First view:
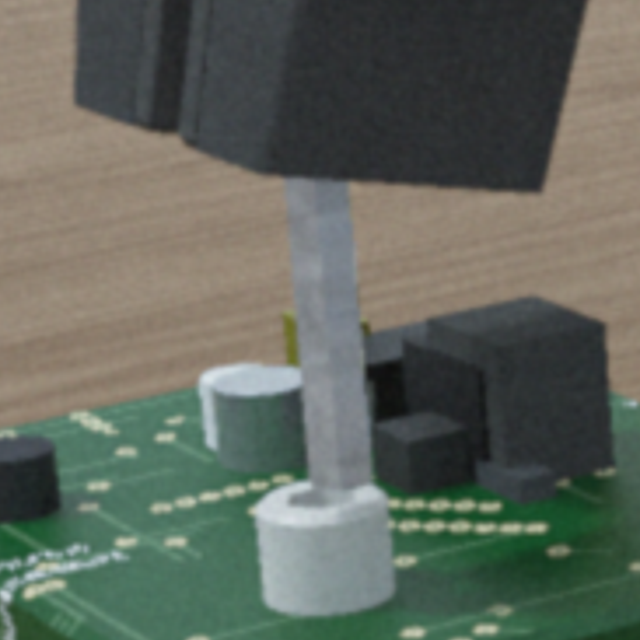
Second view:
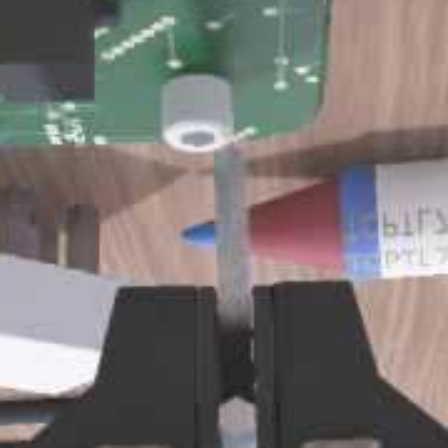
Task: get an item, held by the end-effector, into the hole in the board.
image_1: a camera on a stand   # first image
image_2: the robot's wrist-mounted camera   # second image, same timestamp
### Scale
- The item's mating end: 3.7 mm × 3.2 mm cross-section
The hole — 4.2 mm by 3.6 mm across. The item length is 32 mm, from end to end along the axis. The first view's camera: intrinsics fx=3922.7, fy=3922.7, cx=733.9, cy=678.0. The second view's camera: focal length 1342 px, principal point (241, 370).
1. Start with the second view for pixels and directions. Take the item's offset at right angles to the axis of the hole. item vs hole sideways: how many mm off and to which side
3.2 mm, right
